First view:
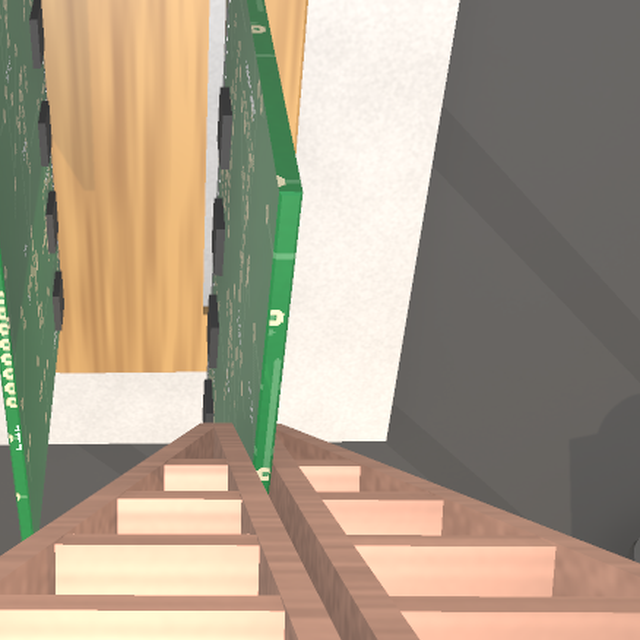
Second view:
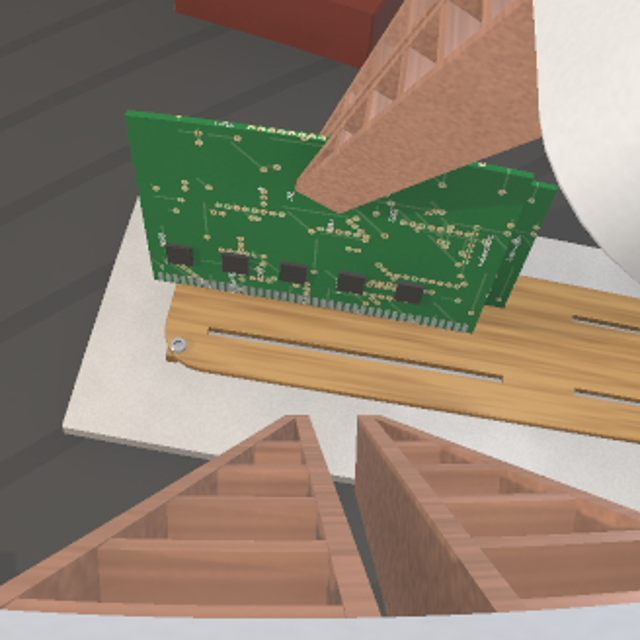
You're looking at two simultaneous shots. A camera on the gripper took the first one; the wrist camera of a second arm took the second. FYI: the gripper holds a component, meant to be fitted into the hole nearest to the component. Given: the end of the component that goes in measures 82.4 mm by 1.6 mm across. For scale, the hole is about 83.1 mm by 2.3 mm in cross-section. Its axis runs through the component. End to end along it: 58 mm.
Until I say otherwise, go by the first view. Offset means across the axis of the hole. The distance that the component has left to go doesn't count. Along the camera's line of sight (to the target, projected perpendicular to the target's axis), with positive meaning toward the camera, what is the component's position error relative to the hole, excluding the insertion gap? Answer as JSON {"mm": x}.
{"mm": -14}
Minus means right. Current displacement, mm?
2 mm
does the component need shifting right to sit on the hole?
yes
